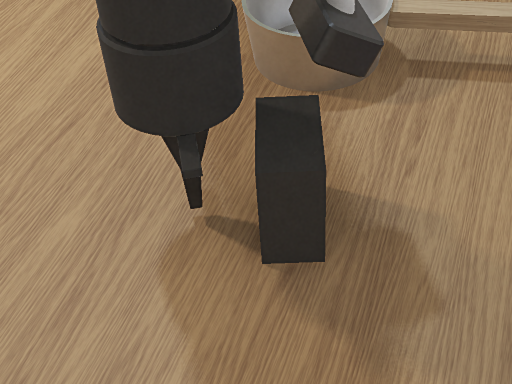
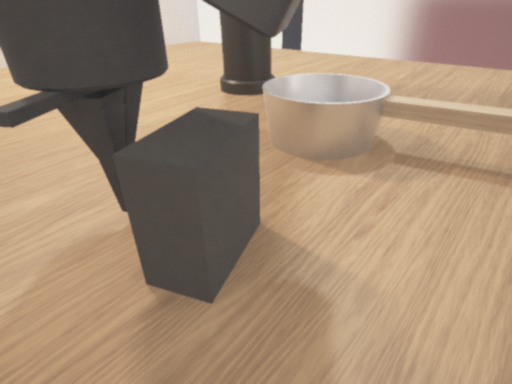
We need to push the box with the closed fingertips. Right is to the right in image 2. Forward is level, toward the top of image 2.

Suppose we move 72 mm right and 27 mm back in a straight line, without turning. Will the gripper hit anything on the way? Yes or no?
Yes
